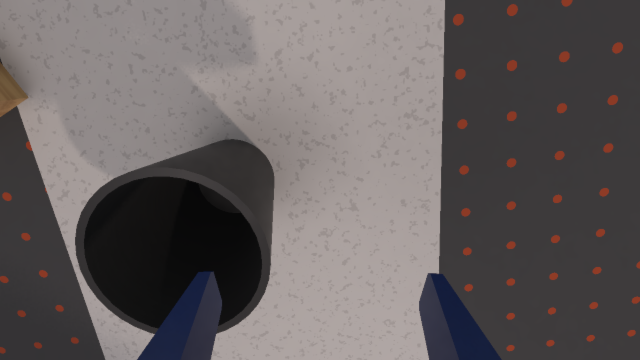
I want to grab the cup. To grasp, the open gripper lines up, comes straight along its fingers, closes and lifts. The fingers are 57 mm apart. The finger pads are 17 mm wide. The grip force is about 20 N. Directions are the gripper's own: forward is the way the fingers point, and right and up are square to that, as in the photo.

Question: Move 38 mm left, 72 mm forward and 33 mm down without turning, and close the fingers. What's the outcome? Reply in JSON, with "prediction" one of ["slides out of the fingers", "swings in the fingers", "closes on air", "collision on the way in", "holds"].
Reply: {"prediction": "holds"}
